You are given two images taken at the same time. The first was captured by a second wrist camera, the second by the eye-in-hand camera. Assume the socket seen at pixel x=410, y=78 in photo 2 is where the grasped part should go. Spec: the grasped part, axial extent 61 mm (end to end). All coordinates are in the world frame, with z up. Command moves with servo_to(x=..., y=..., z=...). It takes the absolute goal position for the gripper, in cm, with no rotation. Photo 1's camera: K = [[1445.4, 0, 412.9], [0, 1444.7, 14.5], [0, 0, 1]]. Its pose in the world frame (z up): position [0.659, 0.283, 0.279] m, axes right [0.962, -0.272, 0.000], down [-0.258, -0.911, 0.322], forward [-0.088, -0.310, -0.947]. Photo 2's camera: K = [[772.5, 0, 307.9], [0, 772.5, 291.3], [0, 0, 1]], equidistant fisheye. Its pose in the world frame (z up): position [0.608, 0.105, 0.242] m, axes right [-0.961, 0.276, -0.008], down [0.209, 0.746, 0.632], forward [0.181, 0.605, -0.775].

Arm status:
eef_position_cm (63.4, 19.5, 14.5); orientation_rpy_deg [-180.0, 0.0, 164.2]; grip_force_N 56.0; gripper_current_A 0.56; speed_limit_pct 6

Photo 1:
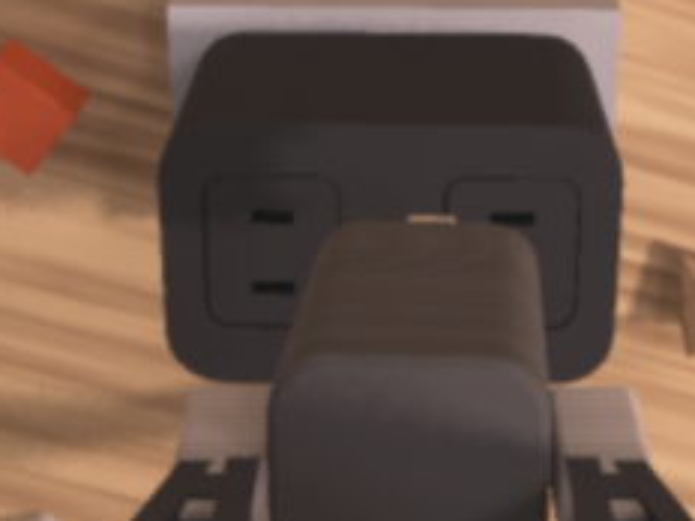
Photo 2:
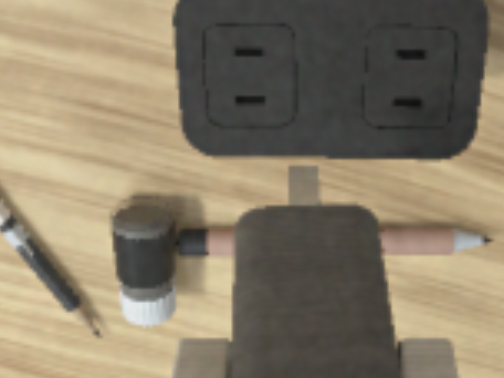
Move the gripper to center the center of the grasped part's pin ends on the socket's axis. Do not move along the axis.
servo_to(x=60.6, y=18.9, z=14.5)

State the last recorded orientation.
[-180.0, 0.0, 164.2]
